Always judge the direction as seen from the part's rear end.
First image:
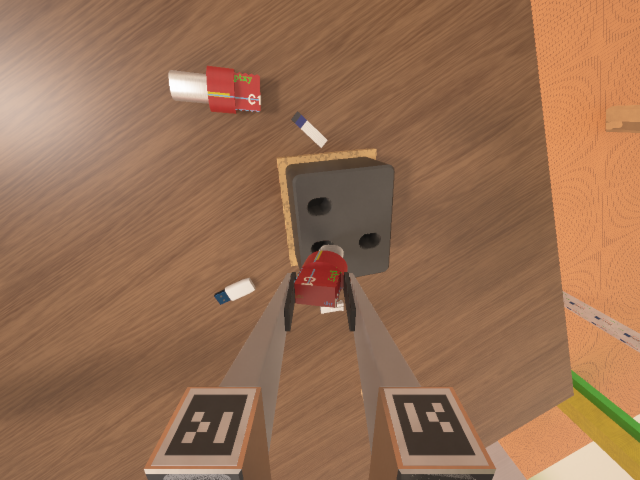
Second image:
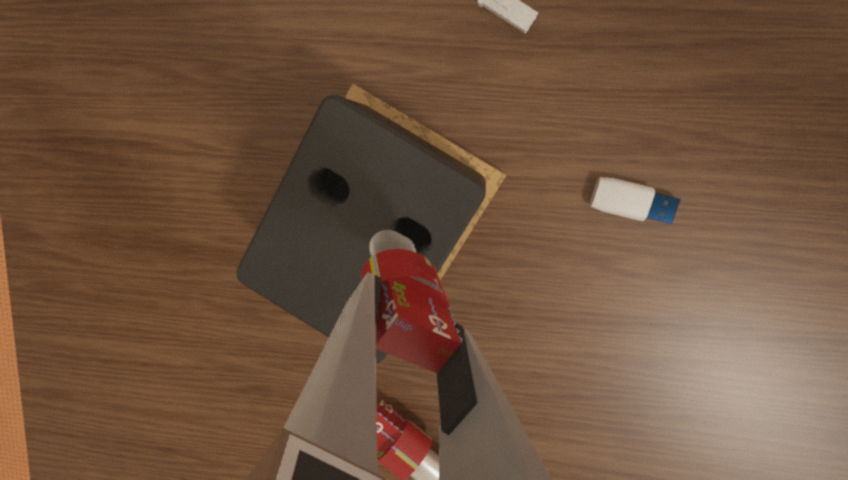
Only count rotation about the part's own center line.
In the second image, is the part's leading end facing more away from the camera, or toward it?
away
